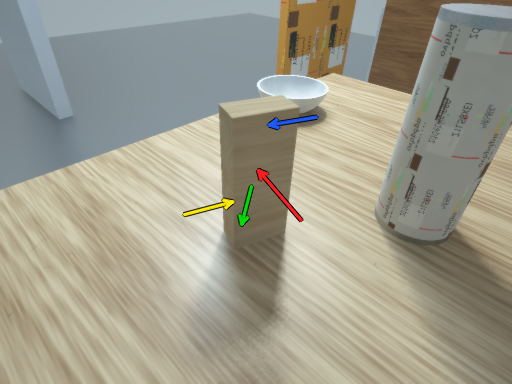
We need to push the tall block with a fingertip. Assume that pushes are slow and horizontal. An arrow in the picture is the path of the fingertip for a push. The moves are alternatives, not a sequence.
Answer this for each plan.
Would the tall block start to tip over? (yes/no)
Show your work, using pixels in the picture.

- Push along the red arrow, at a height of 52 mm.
Center of mass: [256, 177]
Path: [301, 219] to [258, 170]
The push is 52 mm up, and the edge of the base is 10 mm past the center of mass.
Tipping takes table friction over about 0.2, and most tables have more.
Answer: yes

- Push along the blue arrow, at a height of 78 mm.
Center of mass: [256, 177]
Path: [316, 117] to [269, 125]
The push is 78 mm up, and the edge of the base is 19 mm past the center of mass.
Tipping takes table friction over about 0.2, and most tables have more.
Answer: yes
